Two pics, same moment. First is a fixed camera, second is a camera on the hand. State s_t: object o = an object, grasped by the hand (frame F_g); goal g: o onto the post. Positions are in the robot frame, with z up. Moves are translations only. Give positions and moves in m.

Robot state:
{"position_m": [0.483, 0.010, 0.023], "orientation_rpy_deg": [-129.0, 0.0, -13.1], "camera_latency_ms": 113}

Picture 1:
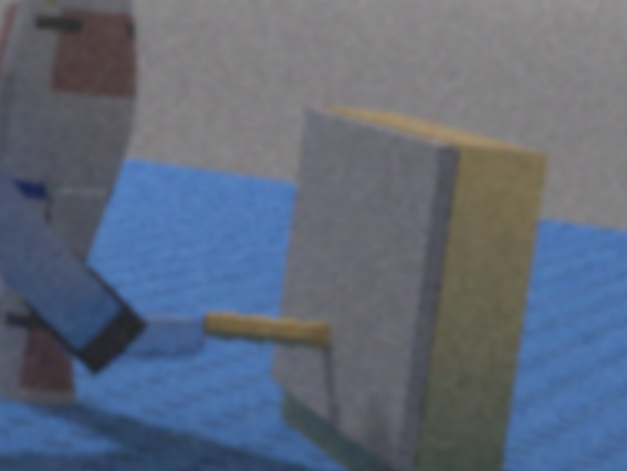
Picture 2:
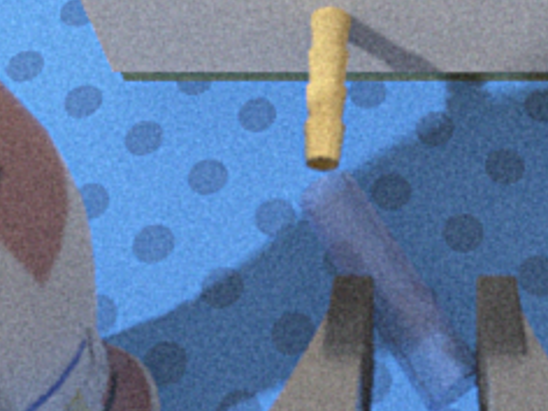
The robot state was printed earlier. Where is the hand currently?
[0.483, 0.010, 0.023]
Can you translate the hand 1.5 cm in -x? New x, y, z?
[0.468, 0.010, 0.023]
